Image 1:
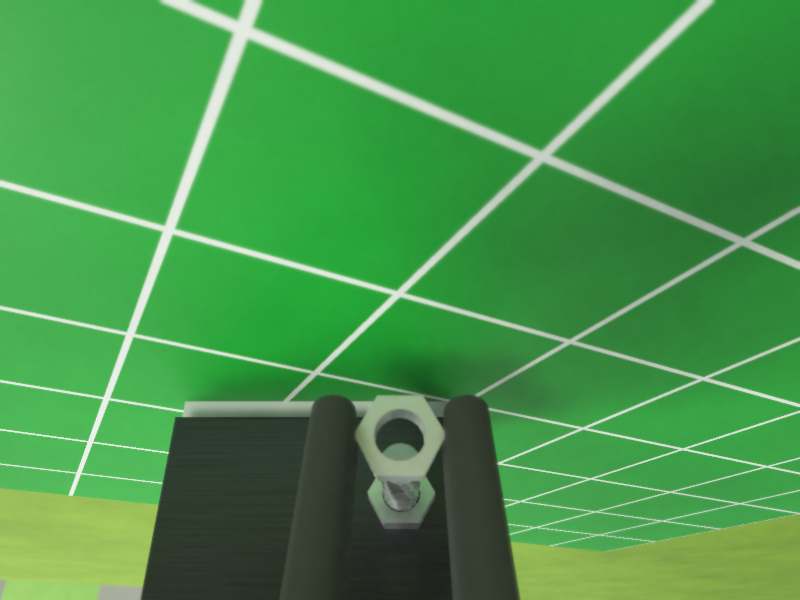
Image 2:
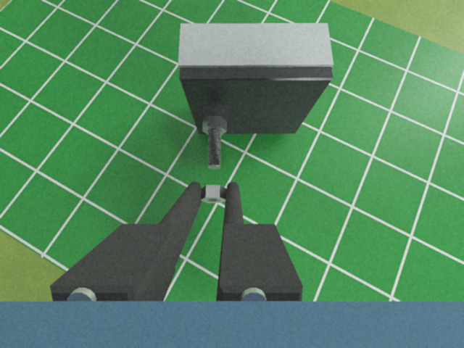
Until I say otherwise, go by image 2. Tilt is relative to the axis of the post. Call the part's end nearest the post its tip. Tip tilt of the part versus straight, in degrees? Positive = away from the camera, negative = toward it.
+7°
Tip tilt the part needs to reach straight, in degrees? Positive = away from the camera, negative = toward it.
-7°
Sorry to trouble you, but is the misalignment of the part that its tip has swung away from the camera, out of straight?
Yes
